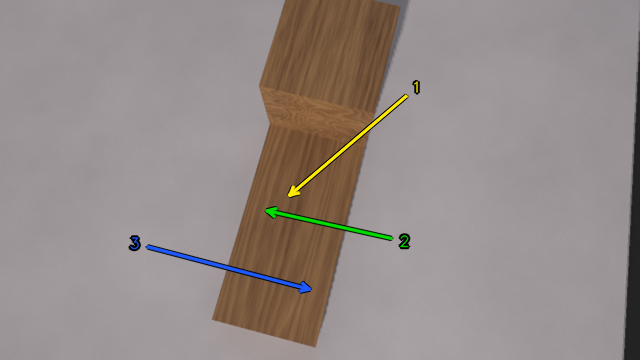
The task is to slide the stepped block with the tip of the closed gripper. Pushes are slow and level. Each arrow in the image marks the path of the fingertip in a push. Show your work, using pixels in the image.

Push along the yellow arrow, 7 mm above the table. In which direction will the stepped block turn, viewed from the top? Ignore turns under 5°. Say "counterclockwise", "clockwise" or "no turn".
Center of mass: (319, 120)
Path: (406, 96) to (289, 195)
Looking along the push, its line passes 15 mm left of the center of mass.
Pushing on the left turns it clockwise.
Answer: clockwise
